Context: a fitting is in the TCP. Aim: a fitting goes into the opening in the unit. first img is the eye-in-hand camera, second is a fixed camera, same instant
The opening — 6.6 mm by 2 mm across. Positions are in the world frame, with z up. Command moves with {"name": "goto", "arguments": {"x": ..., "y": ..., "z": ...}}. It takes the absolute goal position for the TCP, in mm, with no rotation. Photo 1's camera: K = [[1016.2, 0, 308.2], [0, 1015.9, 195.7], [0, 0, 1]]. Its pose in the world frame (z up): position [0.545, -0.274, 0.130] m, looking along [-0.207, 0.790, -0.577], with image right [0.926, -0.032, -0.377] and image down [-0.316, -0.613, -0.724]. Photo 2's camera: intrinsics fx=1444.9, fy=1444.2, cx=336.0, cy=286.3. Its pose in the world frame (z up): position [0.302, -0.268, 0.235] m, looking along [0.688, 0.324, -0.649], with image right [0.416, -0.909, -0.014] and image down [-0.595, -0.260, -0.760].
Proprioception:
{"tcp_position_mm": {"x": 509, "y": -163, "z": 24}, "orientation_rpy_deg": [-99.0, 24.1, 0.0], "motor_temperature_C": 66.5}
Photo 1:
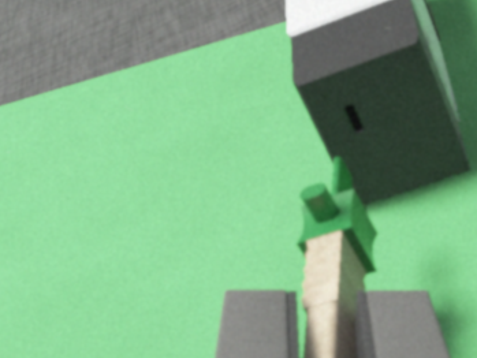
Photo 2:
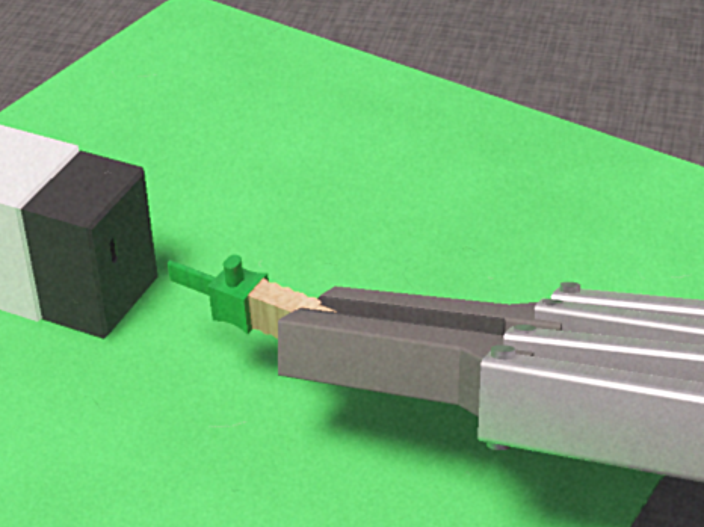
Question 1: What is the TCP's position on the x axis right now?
509

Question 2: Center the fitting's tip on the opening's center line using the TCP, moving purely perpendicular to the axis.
{"name": "goto", "arguments": {"x": 512, "y": -163, "z": 22}}
